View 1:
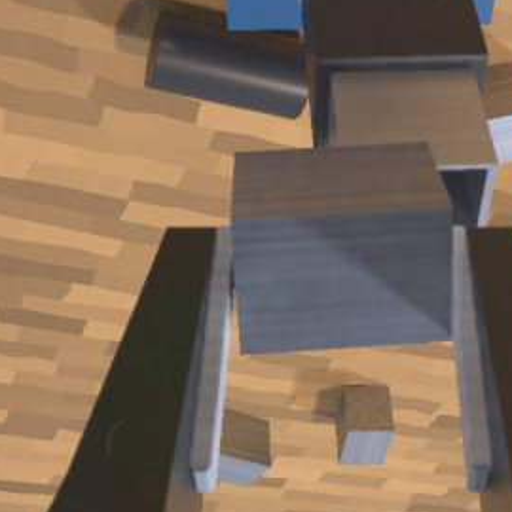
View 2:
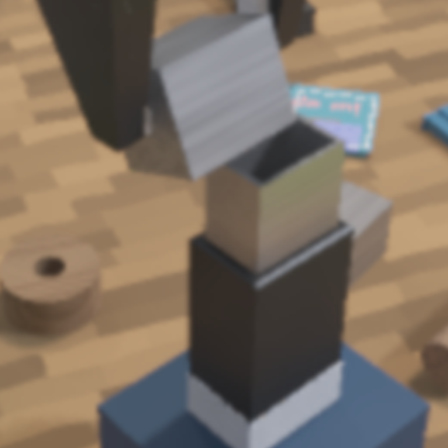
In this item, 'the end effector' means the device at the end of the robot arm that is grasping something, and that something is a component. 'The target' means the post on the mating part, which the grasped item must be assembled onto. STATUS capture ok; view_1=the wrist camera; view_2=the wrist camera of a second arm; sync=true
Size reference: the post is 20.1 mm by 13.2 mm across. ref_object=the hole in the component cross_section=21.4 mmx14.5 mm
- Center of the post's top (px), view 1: (416, 201)
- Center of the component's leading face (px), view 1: (333, 206)
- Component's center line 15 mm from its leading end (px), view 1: (342, 266)
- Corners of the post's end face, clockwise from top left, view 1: (341, 169), (498, 163), (484, 230), (337, 236)
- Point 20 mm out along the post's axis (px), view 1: (439, 329)
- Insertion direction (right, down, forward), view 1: [-0.08, -0.69, 0.72]
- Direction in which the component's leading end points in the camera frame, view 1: [-0.07, -0.35, 0.93]
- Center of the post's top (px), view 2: (276, 146)
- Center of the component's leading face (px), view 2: (213, 146)
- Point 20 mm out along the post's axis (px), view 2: (281, 44)
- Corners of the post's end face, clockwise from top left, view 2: (205, 152), (290, 108), (346, 140), (260, 188)
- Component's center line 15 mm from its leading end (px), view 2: (188, 61)
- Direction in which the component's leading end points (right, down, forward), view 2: [0.29, 0.91, 0.31]
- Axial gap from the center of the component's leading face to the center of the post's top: 3.5 mm
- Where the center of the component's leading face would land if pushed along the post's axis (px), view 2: (213, 163)
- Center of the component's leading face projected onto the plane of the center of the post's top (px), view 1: (331, 186)
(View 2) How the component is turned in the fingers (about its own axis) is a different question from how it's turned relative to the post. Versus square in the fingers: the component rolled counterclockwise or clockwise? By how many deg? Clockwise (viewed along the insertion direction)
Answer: Counterclockwise, 2°
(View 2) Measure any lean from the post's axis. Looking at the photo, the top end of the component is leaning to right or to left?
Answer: left
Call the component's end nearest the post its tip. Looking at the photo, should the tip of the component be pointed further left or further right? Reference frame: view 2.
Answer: It should be pointed further left.
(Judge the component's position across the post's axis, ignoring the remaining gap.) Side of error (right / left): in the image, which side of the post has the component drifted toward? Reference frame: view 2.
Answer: Left
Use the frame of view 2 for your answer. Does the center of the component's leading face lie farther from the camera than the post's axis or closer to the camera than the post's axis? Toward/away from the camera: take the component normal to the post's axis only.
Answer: Closer
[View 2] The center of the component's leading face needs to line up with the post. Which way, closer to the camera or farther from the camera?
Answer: Farther
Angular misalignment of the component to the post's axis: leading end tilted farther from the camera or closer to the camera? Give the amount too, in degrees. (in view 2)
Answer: Closer, 16°
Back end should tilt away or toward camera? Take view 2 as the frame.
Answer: toward
